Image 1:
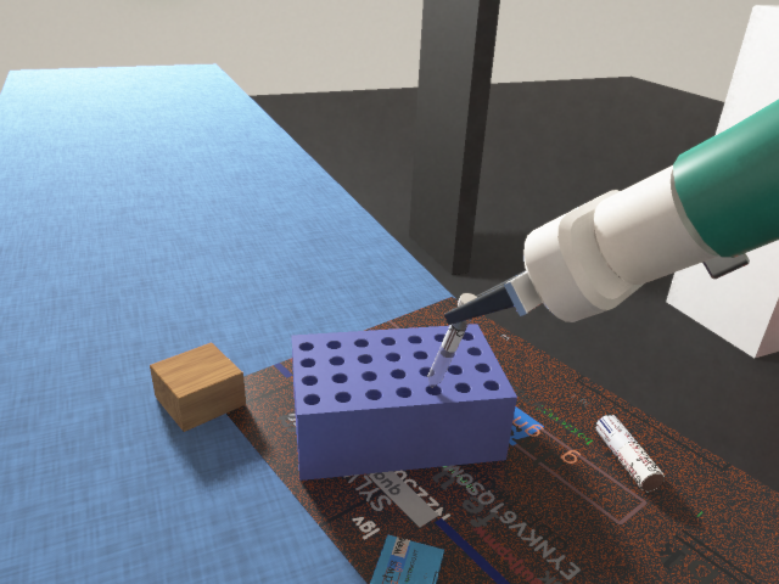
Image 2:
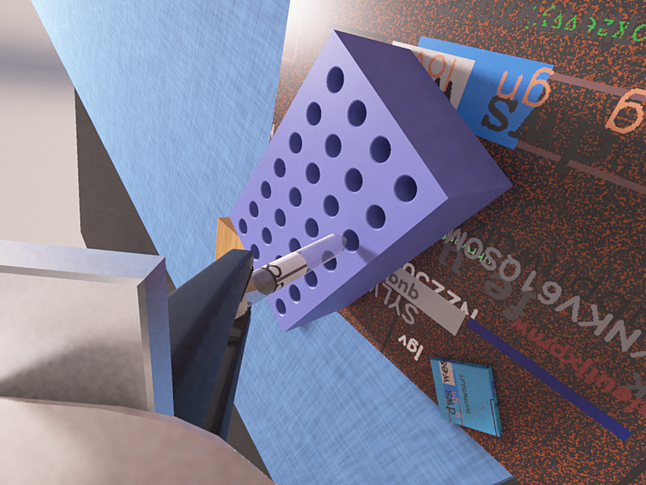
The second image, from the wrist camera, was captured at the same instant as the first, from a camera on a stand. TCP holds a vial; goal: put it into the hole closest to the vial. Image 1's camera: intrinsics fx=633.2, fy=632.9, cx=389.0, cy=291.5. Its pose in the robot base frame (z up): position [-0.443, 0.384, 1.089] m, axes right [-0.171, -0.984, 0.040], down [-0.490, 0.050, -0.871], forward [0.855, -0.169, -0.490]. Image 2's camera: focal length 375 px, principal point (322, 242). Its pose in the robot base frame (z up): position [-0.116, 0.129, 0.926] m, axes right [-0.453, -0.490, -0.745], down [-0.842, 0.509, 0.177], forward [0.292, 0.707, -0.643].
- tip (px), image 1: (431, 386)
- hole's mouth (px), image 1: (433, 389)
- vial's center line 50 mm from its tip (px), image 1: (451, 342)
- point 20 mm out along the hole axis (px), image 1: (435, 369)
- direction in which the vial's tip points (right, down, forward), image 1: [-0.25, 0.74, 0.62]
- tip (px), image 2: (344, 239)
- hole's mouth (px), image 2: (350, 241)
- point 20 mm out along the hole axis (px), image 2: (323, 247)
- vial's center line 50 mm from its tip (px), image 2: (291, 267)
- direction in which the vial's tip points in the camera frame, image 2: [0.53, -0.26, 0.81]
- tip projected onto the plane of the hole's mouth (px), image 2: (346, 239)
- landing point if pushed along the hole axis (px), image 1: (431, 388)
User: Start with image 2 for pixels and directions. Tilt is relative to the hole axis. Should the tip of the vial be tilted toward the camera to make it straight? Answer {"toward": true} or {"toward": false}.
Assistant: {"toward": true}
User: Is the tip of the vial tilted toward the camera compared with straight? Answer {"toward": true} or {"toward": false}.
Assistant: {"toward": false}
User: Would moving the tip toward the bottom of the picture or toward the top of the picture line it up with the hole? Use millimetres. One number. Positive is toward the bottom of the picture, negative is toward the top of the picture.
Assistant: 1.6
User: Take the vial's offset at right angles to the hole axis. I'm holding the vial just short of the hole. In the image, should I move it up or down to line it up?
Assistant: down
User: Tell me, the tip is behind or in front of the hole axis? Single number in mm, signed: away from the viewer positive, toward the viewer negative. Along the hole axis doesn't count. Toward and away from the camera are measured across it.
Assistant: 2.5
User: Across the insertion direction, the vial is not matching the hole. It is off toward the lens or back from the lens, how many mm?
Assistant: Back from the lens, 2.5 mm.
